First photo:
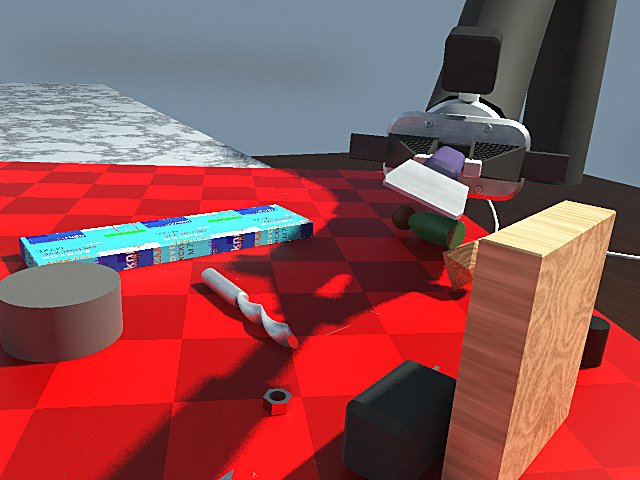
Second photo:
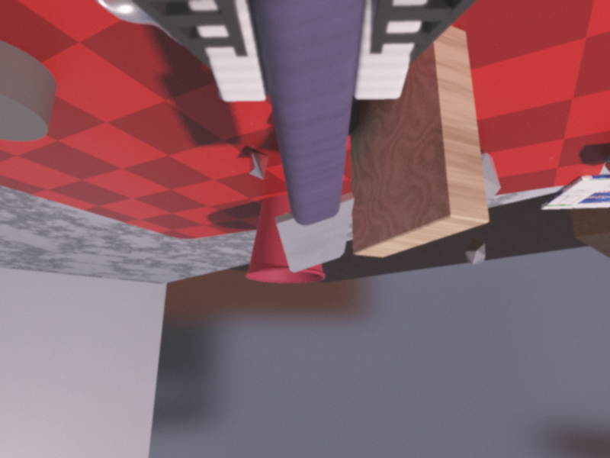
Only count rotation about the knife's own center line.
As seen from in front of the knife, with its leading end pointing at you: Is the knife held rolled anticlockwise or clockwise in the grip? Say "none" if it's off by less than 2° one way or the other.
Clockwise
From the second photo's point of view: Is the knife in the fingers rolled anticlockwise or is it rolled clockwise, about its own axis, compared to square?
Anticlockwise
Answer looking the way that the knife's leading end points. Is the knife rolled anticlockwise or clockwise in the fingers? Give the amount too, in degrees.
19° anticlockwise
